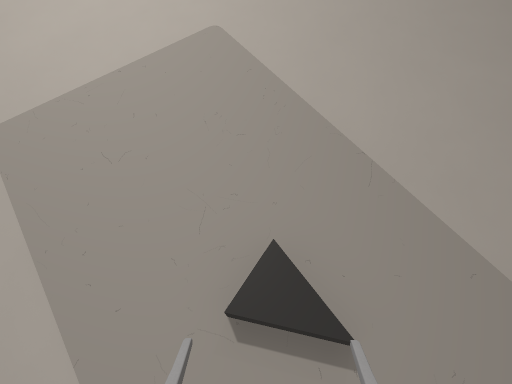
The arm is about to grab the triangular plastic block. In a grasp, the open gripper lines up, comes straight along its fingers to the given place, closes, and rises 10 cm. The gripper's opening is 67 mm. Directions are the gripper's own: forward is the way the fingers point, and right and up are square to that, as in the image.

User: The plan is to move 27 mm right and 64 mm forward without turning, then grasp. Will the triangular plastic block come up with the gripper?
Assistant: No.
